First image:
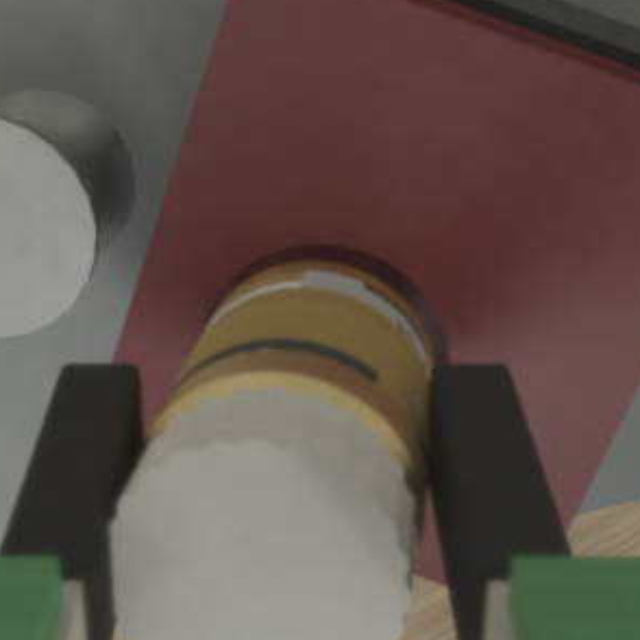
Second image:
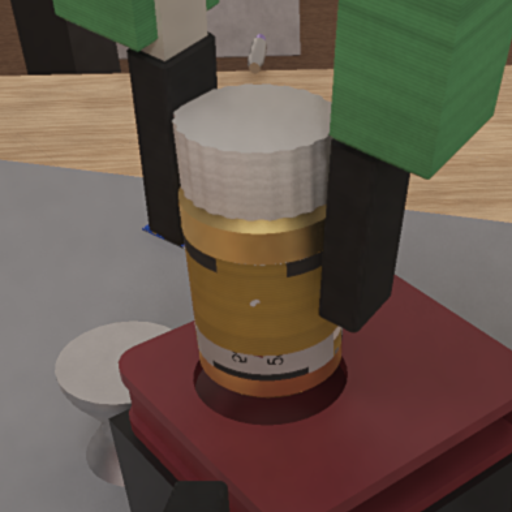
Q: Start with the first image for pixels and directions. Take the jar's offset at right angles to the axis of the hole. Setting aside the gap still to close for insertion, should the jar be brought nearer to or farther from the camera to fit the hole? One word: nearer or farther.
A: farther
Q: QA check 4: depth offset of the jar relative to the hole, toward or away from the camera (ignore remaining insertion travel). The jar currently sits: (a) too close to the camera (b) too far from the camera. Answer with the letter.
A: a
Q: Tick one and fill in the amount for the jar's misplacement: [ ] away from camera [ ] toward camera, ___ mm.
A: Toward camera, 0.8 mm
